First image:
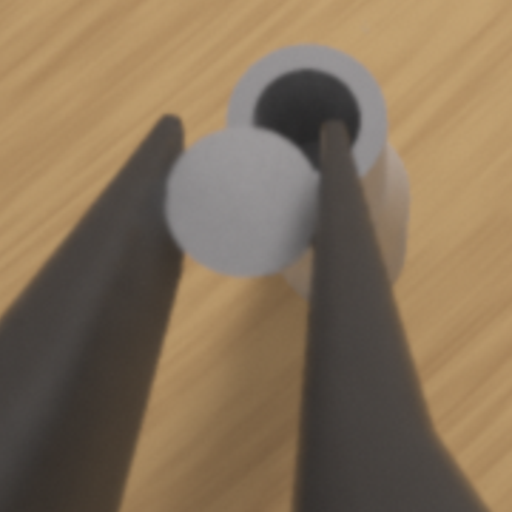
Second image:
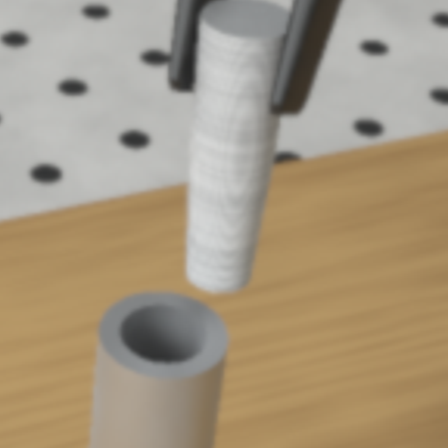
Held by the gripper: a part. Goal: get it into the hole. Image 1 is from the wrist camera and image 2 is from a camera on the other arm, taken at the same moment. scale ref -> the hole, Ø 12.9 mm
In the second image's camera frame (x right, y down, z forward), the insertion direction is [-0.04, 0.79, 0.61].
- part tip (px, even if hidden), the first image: (268, 226)
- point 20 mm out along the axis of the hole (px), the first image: (295, 79)
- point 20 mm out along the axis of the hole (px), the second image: (174, 228)
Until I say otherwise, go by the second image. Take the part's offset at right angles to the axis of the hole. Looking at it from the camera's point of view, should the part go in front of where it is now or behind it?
front
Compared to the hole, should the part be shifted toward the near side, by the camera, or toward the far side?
Toward the near side, 12.0 mm.
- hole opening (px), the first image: (306, 120)
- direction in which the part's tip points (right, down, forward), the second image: [-0.04, 0.85, 0.53]
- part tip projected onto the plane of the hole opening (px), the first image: (270, 229)
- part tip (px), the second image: (218, 273)
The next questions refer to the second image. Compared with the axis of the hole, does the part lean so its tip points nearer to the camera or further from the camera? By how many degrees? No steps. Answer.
nearer, 6 degrees
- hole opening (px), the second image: (163, 333)
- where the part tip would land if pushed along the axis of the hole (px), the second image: (216, 287)
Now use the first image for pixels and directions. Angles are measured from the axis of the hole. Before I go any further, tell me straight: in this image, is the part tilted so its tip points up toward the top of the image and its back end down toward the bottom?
Yes
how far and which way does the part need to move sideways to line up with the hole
4.0 mm right
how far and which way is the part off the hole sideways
4.0 mm left
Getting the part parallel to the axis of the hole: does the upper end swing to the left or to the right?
left
